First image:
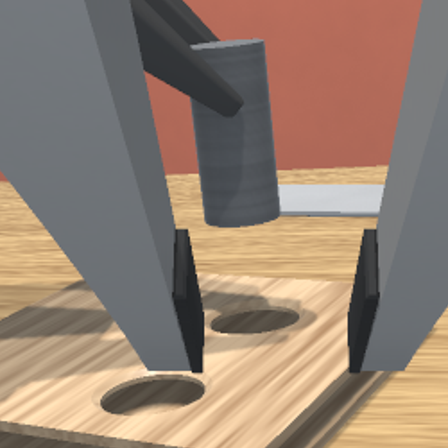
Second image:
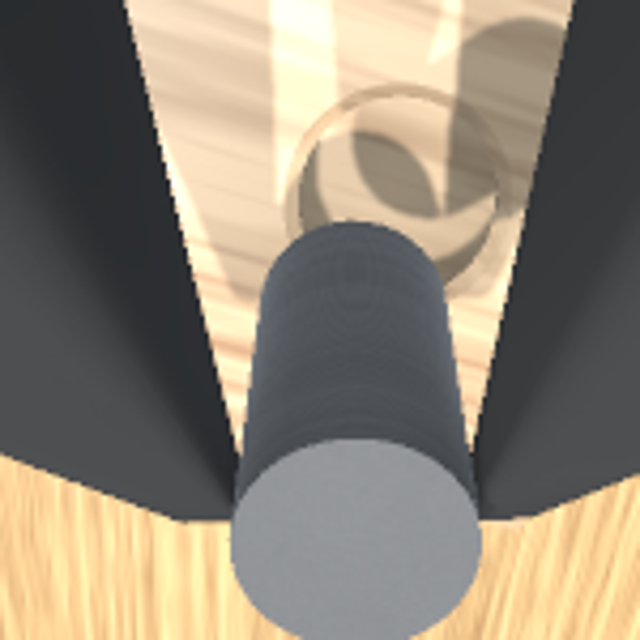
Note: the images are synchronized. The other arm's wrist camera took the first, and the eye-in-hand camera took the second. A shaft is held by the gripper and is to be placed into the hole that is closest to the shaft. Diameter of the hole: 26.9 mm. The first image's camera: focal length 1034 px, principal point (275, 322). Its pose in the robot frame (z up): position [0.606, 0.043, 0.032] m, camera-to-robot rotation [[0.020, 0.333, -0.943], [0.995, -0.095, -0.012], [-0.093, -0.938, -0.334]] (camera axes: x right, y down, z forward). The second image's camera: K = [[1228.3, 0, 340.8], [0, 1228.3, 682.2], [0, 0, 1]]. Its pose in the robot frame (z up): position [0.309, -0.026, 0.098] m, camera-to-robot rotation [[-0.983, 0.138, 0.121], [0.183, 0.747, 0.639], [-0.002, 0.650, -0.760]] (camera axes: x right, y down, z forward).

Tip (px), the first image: (242, 217)
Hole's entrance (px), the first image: (254, 316)
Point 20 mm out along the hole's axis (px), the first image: (247, 251)
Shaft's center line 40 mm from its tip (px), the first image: (227, 74)
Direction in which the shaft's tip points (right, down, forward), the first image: [0.09, 0.94, 0.33]
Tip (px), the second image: (353, 314)
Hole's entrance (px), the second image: (397, 206)
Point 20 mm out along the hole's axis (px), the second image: (403, 264)
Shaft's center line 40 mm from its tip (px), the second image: (355, 501)
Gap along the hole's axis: 31.9 mm
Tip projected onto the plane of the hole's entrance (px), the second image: (351, 215)
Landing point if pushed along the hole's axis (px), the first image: (254, 323)
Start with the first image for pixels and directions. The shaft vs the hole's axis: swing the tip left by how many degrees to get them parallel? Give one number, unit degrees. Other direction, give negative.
0.0
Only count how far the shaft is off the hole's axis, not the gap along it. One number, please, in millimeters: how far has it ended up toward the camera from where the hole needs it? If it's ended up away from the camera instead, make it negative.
+6.3 mm
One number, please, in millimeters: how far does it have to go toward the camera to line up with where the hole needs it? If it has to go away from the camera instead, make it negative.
-6.3 mm
